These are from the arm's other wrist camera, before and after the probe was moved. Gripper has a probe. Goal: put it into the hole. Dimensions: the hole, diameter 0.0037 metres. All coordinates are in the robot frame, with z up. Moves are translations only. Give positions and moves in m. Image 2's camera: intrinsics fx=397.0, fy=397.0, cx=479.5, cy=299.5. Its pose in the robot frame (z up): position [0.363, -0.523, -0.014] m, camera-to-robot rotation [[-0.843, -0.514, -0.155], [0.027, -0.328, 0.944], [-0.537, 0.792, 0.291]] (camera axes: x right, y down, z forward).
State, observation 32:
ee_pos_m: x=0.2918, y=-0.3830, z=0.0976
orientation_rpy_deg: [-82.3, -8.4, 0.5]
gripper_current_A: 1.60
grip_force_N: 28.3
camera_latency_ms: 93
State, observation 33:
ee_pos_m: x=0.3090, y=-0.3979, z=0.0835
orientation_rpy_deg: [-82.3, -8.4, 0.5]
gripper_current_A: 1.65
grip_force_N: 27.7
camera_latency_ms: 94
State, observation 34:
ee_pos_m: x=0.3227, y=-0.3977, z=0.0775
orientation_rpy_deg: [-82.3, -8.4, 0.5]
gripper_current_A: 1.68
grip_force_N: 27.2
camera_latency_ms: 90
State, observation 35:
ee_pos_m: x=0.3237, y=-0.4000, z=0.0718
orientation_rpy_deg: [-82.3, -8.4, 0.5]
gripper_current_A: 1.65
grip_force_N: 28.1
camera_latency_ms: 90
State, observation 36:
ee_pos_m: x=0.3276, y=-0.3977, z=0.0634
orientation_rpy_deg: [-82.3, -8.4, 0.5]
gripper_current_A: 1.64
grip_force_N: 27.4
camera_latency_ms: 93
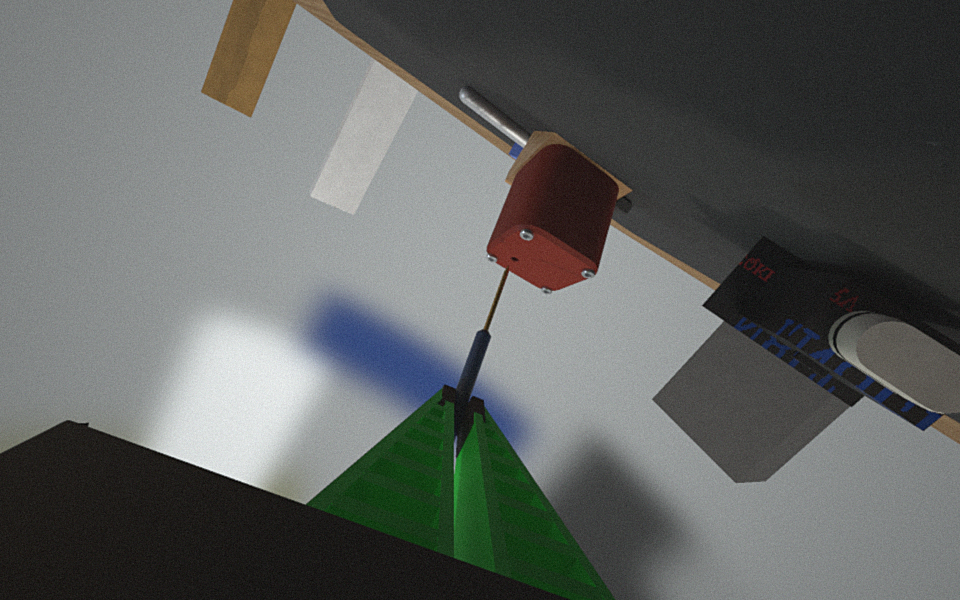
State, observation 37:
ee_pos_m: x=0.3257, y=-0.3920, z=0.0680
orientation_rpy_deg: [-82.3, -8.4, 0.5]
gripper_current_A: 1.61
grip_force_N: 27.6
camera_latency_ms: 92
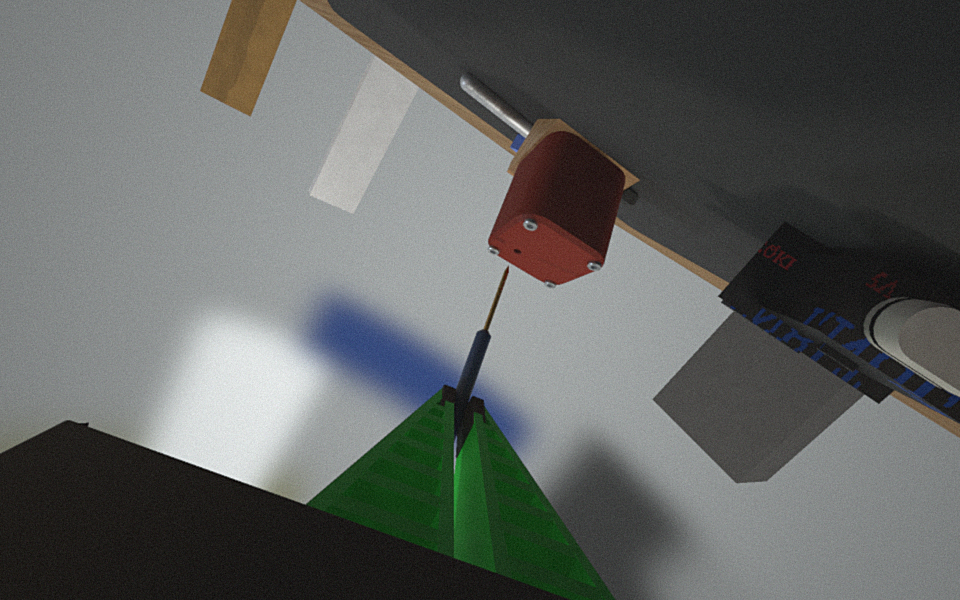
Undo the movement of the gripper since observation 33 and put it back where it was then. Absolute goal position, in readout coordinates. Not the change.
x=0.3090, y=-0.3979, z=0.0835
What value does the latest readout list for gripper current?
1.61 A
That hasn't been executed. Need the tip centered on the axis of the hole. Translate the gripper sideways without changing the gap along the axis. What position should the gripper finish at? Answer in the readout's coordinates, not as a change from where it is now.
x=0.3240, y=-0.3914, z=0.0683
